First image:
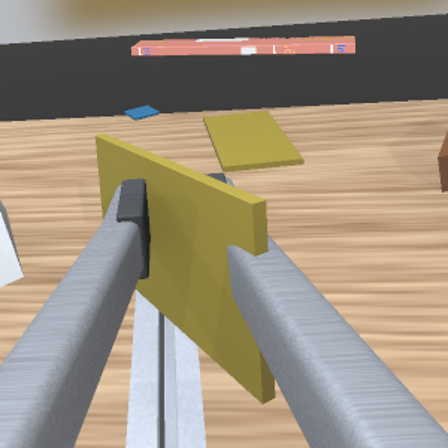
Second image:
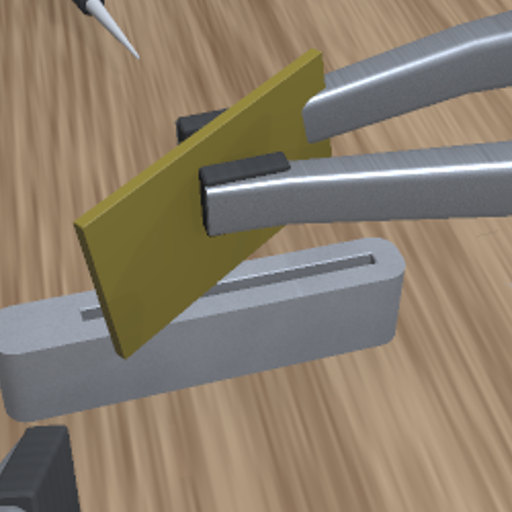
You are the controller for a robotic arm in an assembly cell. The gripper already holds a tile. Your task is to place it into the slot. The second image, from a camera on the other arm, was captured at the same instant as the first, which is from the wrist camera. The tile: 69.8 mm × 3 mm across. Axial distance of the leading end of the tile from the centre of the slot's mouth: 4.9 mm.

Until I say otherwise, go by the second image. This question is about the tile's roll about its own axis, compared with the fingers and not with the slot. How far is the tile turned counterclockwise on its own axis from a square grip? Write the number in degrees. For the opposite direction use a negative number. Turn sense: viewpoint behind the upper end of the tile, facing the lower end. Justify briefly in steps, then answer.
Across its lower end, its midline runs from (121, 357) to (330, 182)
Square in the fingers, that would run from (85, 309) to (374, 220)
So it's rolled about 30° counterclockwise
So: +30
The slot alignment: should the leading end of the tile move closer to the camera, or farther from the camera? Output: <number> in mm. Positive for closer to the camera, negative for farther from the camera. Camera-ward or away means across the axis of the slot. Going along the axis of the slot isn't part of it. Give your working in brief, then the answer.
The second image: lower end at (232, 263), slot at (232, 285)
The first image: lower end at (172, 316), slot at (166, 332)
Let g be the gap along the axis, d the offset away from the second image's camera, and s the offset to the right in the second image
s ≈ 0.0 mm
In the second image it looks 4.9 mm out along the axis: 0.73 g + 0.69 d = 4.9
In the first image it looks 1.8 mm across the axis (right is positive): 0.94 d - 0.34 s = 1.8
Solving: g = 4.9 mm, d = 1.9 mm
So: +1.9
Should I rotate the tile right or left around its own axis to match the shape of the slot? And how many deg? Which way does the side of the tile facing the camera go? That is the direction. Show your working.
Across its lower end, its midline runs from (121, 357) to (330, 182)
Matched to the slot, that would run from (85, 309) to (374, 220)
So it's rolled about 30° right
So: left, 30 deg
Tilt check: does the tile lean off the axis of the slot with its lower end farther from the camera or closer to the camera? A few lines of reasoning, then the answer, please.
If it were straight, the tile would be seen about 48° from end-on
It's seen about 46° from end-on
Its upper end leans 48 - 46 = 2° closer to the camera, so its lower end points farther from the camera
So: farther
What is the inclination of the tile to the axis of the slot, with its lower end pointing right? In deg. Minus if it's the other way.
+8
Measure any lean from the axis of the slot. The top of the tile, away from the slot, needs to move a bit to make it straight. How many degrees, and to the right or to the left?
8° to the right
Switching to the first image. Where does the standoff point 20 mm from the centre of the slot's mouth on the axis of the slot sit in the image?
(159, 260)
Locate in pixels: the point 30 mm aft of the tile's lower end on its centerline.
(163, 195)
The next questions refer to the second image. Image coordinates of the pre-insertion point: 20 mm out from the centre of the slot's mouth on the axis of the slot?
(233, 218)
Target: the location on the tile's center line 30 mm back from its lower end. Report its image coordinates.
(212, 162)
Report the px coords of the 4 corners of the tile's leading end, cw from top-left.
(116, 354), (325, 180), (334, 184), (125, 360)
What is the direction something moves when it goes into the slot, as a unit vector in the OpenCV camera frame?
[-0.02, 0.75, 0.66]
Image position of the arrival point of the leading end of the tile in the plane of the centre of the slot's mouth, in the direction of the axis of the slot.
(232, 279)
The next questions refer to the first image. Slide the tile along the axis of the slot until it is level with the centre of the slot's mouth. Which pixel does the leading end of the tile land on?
(174, 333)
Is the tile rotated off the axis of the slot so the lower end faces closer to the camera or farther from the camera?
closer
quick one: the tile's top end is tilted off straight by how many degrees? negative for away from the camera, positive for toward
-8°
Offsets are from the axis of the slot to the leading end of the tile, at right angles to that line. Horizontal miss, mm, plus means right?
1.8 mm
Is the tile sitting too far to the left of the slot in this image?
No
